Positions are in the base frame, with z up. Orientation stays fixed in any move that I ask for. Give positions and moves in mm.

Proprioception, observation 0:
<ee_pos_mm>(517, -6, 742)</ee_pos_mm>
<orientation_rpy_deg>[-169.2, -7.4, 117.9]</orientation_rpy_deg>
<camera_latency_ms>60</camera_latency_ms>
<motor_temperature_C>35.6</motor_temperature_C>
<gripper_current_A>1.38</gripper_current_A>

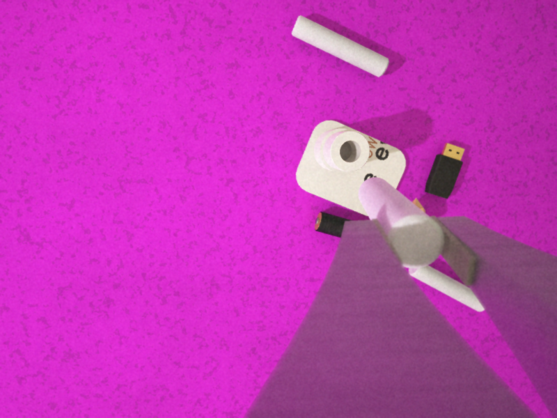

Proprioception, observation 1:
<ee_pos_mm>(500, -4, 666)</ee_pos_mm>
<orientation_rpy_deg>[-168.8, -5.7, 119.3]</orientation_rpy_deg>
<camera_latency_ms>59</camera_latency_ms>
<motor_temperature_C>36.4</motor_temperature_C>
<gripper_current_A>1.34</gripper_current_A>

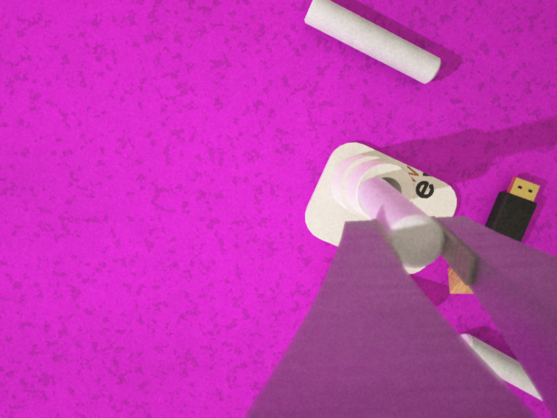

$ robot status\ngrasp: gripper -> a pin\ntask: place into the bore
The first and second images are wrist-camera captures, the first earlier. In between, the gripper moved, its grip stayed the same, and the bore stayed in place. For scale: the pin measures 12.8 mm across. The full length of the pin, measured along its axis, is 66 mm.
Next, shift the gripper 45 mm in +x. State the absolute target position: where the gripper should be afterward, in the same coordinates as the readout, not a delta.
(545, -4, 666)
